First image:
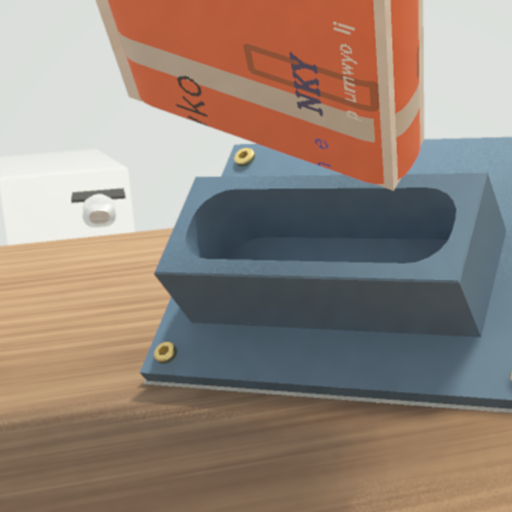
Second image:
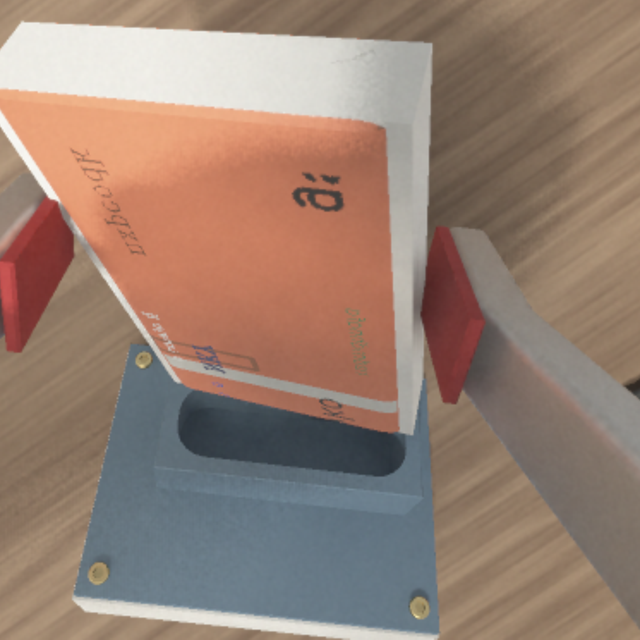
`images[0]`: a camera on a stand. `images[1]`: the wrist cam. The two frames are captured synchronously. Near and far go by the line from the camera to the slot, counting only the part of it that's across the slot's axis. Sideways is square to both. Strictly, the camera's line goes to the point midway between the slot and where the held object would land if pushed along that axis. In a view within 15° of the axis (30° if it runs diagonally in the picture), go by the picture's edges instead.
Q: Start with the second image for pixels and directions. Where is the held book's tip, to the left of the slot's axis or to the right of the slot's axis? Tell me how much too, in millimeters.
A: left, 4.0 mm
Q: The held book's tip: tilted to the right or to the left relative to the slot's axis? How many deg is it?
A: right, 15°
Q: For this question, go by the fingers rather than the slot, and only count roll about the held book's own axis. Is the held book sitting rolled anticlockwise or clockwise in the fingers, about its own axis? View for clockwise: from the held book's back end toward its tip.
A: clockwise
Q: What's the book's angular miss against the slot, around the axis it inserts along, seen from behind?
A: 12 degrees clockwise
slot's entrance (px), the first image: [314, 223]
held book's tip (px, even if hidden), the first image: [275, 118]
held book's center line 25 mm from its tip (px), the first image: [257, 18]
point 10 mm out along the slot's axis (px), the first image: [298, 194]
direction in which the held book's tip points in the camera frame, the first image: [0.06, 0.51, 0.86]
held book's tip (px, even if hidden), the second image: [292, 380]
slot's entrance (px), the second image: [292, 429]
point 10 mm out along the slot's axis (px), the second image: [297, 416]
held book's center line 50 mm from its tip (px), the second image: [253, 264]
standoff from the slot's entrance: 32.8 mm
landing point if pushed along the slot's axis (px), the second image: [278, 426]
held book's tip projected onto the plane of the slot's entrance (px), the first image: [331, 225]
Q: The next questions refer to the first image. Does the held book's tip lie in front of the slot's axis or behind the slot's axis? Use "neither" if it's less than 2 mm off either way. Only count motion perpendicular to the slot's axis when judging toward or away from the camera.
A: in front
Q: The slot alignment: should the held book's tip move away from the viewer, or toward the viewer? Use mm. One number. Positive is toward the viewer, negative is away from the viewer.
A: -2.7
